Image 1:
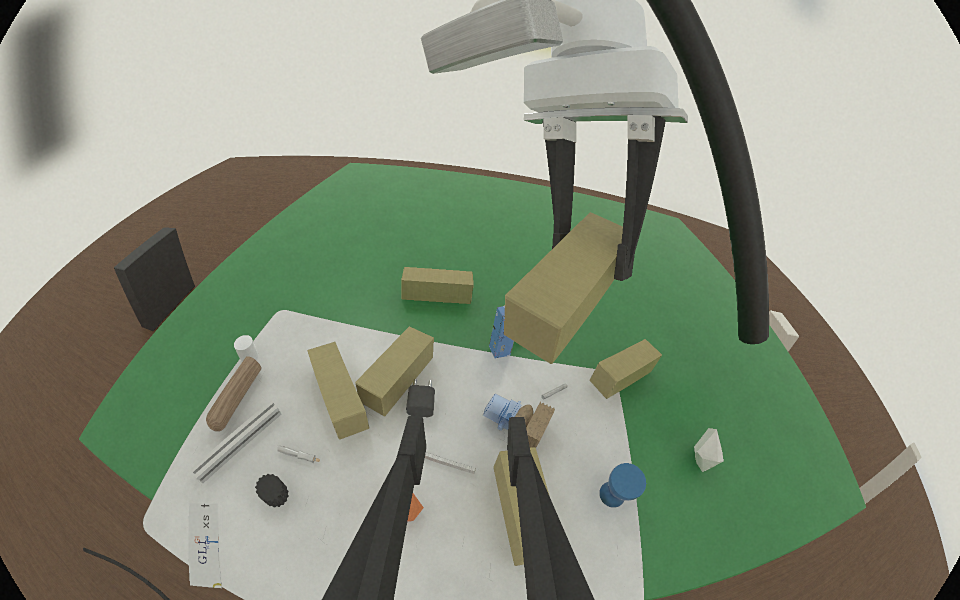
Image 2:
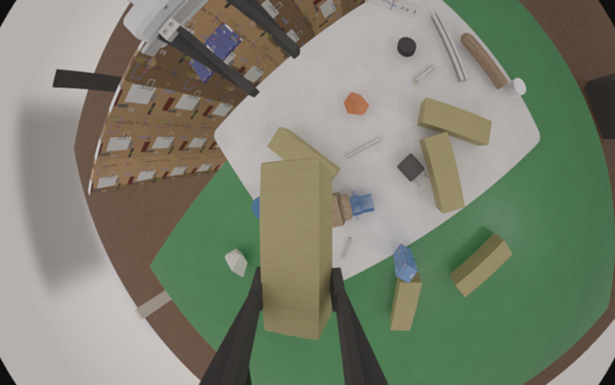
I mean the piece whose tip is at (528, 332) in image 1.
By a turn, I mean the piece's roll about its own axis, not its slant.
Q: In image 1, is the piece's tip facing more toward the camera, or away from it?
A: toward
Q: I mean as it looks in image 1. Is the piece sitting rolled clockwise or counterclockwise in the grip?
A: clockwise
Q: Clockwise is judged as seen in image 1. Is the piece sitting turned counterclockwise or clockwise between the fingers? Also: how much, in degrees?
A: clockwise, 18°
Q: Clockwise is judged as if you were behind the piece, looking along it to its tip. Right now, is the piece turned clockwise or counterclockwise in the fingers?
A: counterclockwise
